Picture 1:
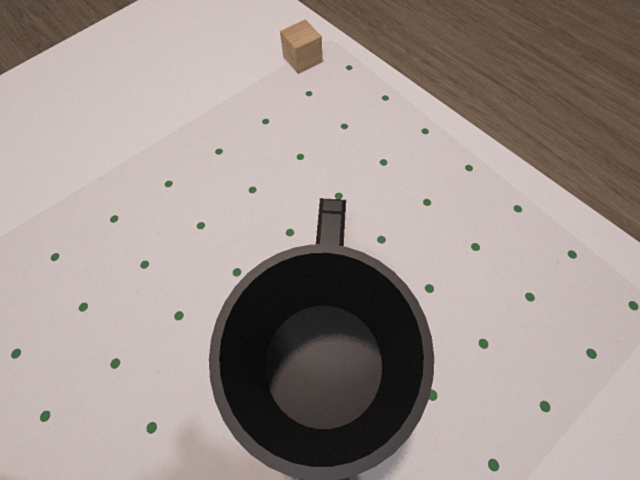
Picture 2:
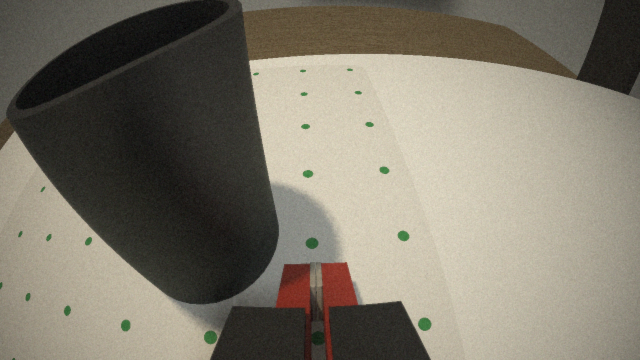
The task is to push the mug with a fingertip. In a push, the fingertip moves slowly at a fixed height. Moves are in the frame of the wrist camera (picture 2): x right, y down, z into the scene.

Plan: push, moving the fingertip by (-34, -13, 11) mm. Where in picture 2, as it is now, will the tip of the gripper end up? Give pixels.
(239, 241)

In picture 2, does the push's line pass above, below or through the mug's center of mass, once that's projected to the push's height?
Through it

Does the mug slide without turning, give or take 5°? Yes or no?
Yes

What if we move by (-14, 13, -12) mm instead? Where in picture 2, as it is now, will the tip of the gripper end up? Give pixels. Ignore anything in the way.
(277, 321)
